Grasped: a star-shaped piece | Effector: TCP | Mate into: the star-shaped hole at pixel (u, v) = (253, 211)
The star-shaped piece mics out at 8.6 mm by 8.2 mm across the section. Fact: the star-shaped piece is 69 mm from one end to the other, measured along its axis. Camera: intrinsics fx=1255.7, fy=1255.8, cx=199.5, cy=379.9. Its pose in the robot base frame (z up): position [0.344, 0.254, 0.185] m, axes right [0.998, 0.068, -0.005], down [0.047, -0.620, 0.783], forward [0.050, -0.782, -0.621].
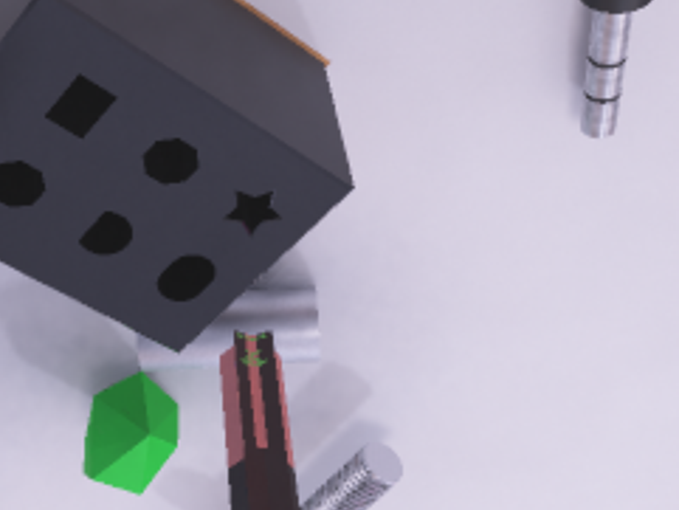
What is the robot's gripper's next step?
Shift the star-shaped piece 3.3 mm to the right and 5.5 mm further from the camera. Then guide it straight in.
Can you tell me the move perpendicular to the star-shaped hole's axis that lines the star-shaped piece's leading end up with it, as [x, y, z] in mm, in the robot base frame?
[4.3, -4.7, 0.2]
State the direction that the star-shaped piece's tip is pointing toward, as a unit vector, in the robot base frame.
[-0.04, -0.11, -0.99]
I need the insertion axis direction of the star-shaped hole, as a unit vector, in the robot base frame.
[-0.07, -0.09, -0.99]
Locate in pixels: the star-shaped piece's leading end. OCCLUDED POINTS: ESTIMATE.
(250, 346)
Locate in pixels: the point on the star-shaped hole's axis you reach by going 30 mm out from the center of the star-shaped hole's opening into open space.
(273, 343)
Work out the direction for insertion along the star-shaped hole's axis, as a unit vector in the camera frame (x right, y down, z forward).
[-0.07, -0.72, 0.69]
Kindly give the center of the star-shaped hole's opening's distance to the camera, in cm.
20.4 cm
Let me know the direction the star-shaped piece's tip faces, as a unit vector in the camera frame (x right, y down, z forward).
[-0.04, -0.71, 0.70]
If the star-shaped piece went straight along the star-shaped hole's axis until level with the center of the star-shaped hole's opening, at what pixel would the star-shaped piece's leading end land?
(229, 188)
